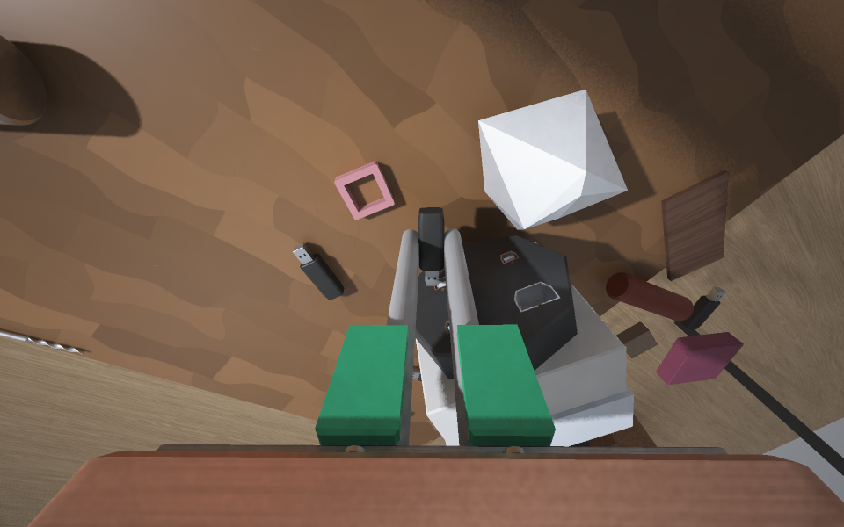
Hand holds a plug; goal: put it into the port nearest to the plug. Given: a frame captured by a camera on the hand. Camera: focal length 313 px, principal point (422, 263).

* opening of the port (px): (441, 282)
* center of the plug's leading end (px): (431, 282)
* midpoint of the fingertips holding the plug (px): (431, 245)
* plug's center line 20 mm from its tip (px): (431, 254)
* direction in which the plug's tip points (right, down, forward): [0.03, 0.87, 0.49]
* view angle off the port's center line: 51 degrees
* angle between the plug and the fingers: 90 degrees
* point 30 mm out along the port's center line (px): (424, 246)
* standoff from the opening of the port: 5 mm
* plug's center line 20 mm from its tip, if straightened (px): (420, 258)
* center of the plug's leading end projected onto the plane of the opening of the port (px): (434, 288)
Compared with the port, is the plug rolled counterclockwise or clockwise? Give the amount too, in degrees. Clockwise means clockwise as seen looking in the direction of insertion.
Can't tell exactly from this view: somewhere between 29 degrees clockwise and 1 degree counterclockwise. I'd look again from closer, or from another side.
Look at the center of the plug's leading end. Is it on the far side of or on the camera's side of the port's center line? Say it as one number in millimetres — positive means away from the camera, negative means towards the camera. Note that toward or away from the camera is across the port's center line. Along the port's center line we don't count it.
-3
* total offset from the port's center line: 6 mm
